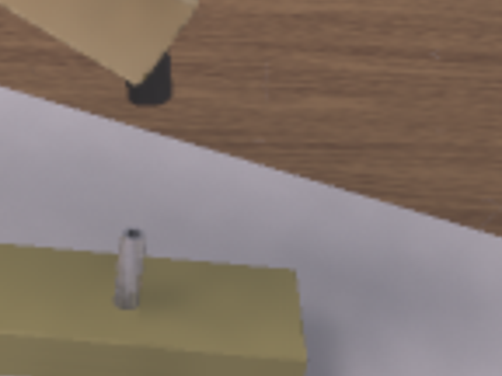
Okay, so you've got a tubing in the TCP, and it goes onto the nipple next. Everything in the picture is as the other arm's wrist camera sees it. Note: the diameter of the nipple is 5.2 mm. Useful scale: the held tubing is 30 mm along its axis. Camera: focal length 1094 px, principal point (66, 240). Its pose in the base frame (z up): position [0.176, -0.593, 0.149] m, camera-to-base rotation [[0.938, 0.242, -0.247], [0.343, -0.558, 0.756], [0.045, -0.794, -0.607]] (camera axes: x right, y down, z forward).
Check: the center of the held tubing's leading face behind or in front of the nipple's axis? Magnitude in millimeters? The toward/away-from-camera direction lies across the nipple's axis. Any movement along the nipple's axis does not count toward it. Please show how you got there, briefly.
Bottom at (150, 96), nipple at (133, 233)
Gap along the axis ≈ 26.1 mm
Pushed straight on, it lands at (137, 218)
Its miss has a component of 15.5 px away from the viewer
Scale that way ≈ 3.19 px/mm
Offset = 15.5 / 3.19 = 4.9 mm
Answer: 4.9 mm behind
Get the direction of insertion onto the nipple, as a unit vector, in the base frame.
[0.00, 0.00, -1.00]
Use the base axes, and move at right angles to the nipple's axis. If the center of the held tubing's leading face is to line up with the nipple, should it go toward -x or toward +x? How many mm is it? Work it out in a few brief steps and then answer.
Move to the right ≈ -0.4 mm, along [0.97, 0.24, 0.00]
Move away from the viewer ≈ -4.9 mm, along [-0.24, 0.97, 0.00]
x: -0.4 × 0.97 + -4.9 × -0.24 = 0.8 mm
Answer: 0.8 mm +x
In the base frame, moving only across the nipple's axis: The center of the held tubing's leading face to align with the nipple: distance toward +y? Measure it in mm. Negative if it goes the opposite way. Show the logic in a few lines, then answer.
Move to the right ≈ -0.4 mm, along [0.97, 0.24, 0.00]
Move away from the viewer ≈ -4.9 mm, along [-0.24, 0.97, 0.00]
y: -0.4 × 0.24 + -4.9 × 0.97 = -4.8 mm
Answer: -4.8
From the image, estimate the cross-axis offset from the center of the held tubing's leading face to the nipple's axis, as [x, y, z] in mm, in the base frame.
[0.7, -4.8, 0.0]
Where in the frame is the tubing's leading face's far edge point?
(151, 86)
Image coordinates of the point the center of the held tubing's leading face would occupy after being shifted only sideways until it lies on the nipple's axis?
(146, 110)
